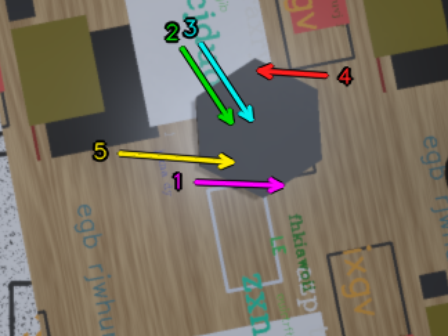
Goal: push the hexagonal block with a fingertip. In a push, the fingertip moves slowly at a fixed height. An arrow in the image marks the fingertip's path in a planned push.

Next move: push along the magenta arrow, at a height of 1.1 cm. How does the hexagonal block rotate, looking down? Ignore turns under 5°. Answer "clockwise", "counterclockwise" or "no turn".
counterclockwise
